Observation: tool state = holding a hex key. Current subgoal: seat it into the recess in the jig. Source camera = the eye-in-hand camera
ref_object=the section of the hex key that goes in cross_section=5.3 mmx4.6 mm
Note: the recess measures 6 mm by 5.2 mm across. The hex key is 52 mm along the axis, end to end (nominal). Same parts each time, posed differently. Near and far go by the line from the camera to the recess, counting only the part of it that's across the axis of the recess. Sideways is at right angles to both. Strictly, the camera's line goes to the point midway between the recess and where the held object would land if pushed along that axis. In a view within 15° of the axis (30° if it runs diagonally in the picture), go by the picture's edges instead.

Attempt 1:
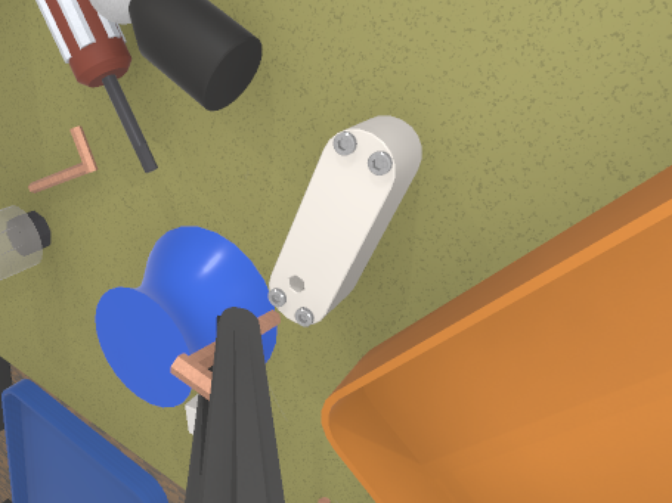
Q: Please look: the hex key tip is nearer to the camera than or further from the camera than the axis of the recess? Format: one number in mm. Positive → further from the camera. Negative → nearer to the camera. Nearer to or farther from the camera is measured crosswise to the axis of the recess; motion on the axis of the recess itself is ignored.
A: 5
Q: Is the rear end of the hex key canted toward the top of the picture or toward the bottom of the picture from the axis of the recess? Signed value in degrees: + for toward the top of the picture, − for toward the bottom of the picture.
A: 4
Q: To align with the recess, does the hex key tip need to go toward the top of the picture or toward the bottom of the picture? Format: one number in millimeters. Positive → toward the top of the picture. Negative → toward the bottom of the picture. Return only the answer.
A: 4
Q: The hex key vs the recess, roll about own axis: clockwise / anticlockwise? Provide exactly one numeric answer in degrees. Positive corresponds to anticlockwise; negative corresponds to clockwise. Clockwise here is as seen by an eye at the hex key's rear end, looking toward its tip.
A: 4
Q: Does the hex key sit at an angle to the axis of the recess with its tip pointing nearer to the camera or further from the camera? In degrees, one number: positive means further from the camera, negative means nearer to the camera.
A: 16
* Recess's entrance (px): (296, 284)
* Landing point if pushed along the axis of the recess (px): (294, 301)
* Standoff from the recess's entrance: 12 mm

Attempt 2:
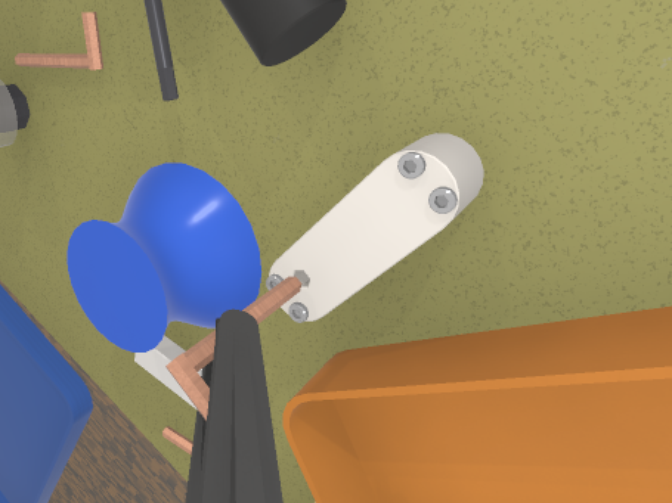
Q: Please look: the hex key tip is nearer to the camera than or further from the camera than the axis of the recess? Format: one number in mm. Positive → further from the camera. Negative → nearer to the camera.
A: 0
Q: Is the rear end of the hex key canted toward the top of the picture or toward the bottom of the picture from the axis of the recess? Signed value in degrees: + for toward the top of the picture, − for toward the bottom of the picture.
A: 0
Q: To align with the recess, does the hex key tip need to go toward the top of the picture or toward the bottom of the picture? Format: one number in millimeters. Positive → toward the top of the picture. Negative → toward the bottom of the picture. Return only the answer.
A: 0
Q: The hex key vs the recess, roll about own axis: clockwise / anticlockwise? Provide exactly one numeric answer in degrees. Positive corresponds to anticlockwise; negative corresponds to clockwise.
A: 0
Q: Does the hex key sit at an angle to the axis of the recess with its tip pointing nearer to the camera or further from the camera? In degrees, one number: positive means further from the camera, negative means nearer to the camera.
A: 0
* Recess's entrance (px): (300, 279)
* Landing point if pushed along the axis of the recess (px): (300, 279)
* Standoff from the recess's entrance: 3 mm

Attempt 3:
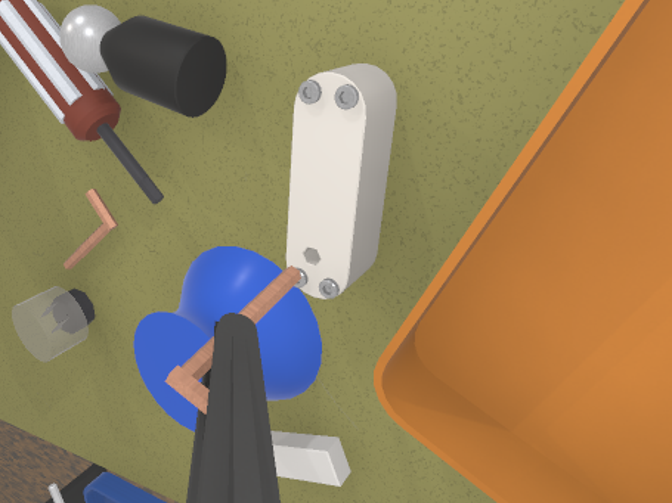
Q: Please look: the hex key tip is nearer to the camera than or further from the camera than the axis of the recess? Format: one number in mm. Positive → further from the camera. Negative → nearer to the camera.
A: -1
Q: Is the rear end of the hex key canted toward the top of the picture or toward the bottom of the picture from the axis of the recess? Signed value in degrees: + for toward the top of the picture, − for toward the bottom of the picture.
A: -6
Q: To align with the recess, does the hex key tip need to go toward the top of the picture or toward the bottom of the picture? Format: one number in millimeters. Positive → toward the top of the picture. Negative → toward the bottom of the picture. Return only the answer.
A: 1
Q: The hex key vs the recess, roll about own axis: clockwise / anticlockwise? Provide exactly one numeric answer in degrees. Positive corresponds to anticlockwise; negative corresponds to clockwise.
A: -19
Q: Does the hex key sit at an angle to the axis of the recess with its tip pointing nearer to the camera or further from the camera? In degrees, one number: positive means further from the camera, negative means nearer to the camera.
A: -6
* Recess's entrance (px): (311, 256)
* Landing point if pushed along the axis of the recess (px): (314, 257)
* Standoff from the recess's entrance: 12 mm

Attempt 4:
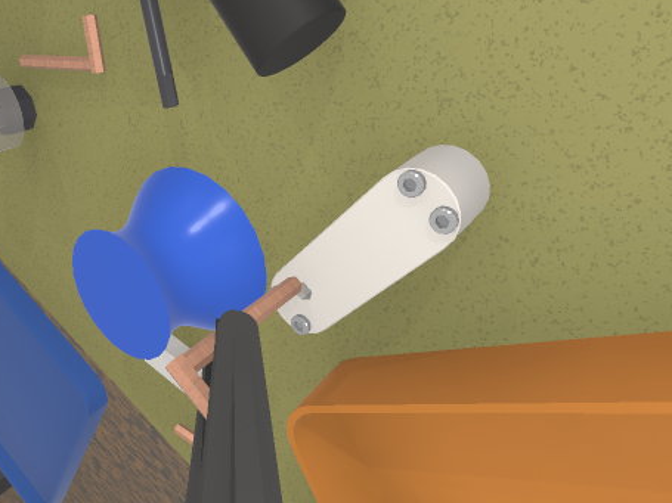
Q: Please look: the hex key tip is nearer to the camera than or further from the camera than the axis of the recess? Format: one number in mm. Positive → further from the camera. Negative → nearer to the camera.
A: 0
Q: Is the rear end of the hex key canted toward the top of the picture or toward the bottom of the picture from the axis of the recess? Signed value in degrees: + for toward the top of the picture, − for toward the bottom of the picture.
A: 0
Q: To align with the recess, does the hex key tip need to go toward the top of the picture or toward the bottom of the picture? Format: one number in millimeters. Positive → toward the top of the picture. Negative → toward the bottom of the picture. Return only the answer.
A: -3
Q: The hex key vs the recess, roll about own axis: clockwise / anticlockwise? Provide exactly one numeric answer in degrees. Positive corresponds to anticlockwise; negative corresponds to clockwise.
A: 3
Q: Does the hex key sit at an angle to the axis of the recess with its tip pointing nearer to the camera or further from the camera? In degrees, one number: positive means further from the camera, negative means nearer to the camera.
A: 3
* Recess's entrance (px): (302, 292)
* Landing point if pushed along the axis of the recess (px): (295, 283)
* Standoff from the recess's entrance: 0 mm
